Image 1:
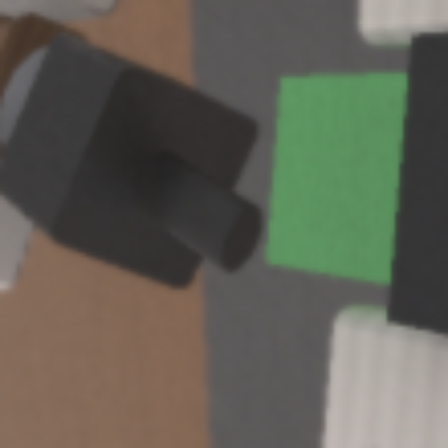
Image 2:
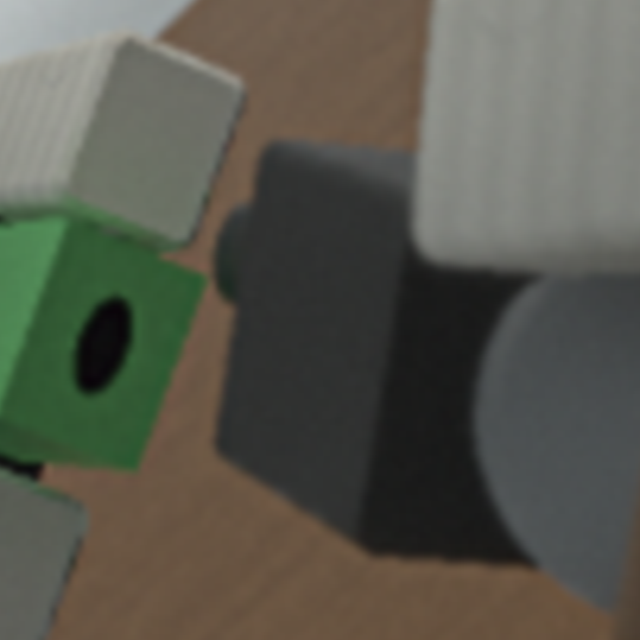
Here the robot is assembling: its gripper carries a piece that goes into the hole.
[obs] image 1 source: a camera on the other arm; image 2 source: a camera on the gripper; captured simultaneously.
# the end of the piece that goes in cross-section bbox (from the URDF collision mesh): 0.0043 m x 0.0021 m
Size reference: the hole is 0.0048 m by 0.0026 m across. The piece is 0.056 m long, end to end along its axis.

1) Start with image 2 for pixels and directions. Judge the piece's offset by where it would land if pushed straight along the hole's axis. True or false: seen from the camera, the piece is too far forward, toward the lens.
False
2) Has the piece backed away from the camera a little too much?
Yes
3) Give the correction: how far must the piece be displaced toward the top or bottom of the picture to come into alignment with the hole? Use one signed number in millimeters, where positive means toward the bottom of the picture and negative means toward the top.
+3.8 mm
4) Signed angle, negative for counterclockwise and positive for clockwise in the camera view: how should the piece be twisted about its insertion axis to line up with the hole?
16.6°
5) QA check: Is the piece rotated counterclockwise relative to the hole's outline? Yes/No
Yes
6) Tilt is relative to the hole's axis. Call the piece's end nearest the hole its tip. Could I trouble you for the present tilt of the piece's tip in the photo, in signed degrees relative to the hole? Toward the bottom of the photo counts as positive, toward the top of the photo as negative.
-10.2°
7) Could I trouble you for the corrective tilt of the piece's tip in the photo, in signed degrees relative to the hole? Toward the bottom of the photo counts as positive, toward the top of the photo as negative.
+10.2°
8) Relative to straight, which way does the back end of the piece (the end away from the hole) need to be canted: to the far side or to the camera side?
Far side
